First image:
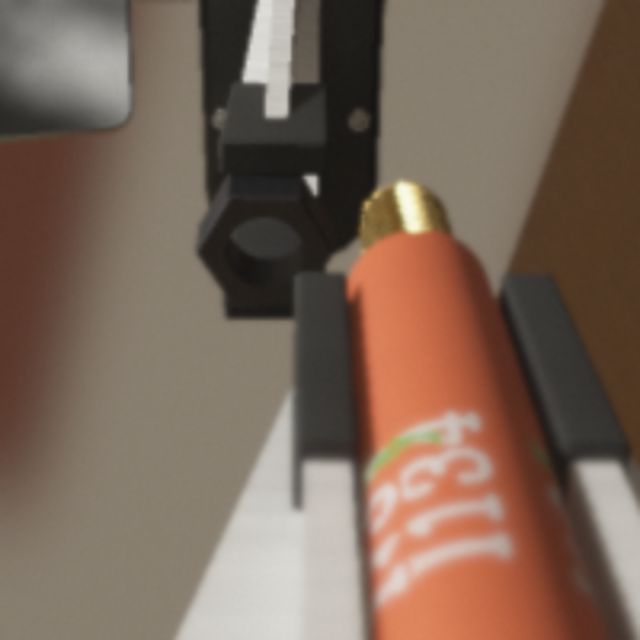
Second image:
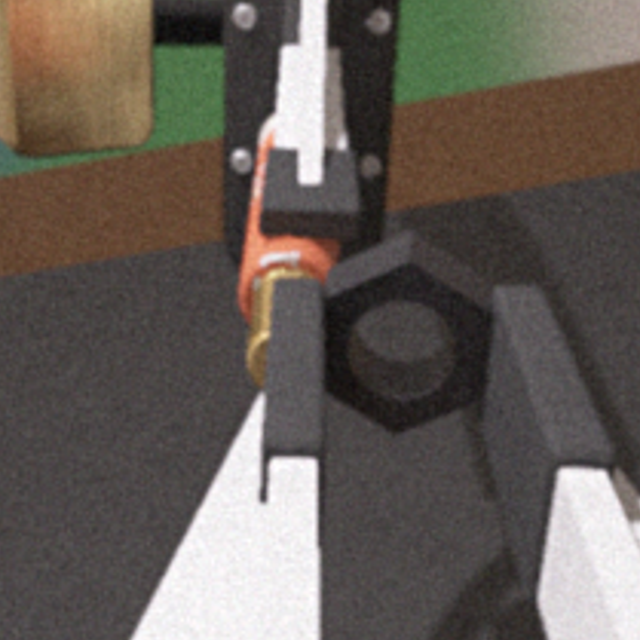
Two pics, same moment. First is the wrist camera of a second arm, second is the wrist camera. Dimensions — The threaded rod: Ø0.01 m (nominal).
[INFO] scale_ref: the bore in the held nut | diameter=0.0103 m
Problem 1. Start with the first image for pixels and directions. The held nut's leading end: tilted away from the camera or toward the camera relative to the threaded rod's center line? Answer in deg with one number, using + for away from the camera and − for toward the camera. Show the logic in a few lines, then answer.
Leading end at [264, 253]
10 mm back along its center line: [266, 219]
If it were straight, that would be at [267, 226]
The difference has a component of 7.0 px toward the camera
At about 6.89 px/mm, that's 7.0 / 6.89 = 1.0 mm
Its back end leans asin(1.0 / 10) = 6° that way, so its leading end points away from the camera
Final answer: 6

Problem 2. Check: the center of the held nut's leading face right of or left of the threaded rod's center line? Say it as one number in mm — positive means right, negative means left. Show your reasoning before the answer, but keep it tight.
Leading end at [264, 253], threaded rod at [403, 223]
Gap along the axis ≈ 20.9 mm
Pushed straight on, it lands at [258, 320]
Its miss has a component of 148.1 px left
Scale that way ≈ 8.8 px/mm
Offset = 148.1 / 8.8 = 16.8 mm
Final answer: -16.8

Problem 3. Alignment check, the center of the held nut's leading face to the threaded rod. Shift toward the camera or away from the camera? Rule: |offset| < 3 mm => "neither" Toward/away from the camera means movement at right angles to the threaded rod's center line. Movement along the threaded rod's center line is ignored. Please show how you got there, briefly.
The first image: leading end at [264, 253], threaded rod at [403, 223]
The second image: leading end at [404, 316], threaded rod at [286, 364]
Let g be the gap along the axis, d the offset away from the first image's camera, and s the offset to the right in the first image
s ≈ -16.8 mm
In the first image it looks -0.2 mm out along the axis: 0.35 g - 0.92 d - 0.16 s = -0.2
In the second image it looks -5.4 mm out along the axis: 0.44 g + 0.03 d + 0.9 s = -5.4
Solving: g = 21.3 mm, d = 11.3 mm
Final answer: toward
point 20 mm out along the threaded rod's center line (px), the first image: [393, 167]
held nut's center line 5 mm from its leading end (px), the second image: [403, 336]
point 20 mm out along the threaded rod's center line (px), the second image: [282, 445]
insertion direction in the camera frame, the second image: [0.02, -0.45, 0.89]
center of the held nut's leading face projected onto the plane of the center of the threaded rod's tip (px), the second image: [392, 244]

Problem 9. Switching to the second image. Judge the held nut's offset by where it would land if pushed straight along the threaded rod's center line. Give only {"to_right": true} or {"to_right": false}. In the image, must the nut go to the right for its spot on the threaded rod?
{"to_right": false}

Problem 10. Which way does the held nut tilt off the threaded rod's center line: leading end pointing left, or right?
right

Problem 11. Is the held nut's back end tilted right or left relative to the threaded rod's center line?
left
